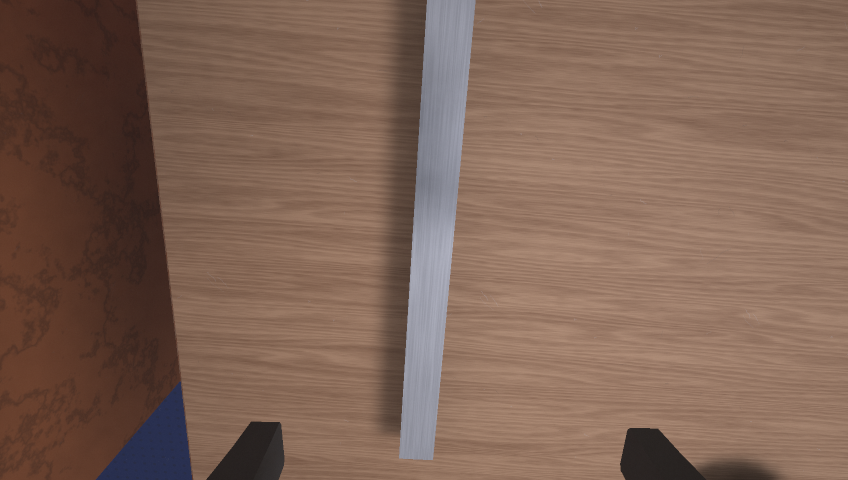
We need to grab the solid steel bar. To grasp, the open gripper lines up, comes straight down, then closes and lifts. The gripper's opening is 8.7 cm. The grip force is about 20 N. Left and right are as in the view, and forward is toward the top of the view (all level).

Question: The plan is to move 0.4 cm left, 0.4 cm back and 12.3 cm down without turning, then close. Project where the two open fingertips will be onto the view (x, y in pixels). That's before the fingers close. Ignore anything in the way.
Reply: [347, 270] and [511, 274]

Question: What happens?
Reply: The fingers miss it, and close on air.

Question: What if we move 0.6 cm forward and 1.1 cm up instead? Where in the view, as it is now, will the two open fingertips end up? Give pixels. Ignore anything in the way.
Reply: [265, 454] and [648, 460]

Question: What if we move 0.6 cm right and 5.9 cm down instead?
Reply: [347, 324] and [572, 329]

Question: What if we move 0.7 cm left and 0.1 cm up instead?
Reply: [255, 444] and [599, 450]
